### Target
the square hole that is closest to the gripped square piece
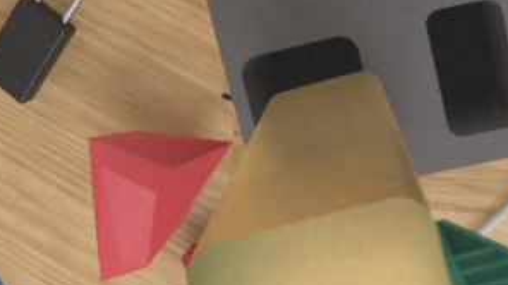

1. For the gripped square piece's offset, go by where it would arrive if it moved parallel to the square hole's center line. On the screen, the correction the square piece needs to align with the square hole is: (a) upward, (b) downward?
(a) upward
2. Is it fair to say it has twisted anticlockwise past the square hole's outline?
Yes
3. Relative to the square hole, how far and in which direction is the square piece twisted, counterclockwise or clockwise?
It's twisted 2° counterclockwise.
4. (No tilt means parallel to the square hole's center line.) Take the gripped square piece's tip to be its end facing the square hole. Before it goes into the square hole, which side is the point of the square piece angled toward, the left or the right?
It's angled toward the left.
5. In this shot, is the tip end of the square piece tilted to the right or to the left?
It's tilted to the left.
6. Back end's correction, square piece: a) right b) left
b
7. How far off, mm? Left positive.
-8.8 mm
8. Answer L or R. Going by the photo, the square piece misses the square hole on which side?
R
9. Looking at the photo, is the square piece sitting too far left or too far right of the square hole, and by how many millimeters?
Too far right, 8.8 mm
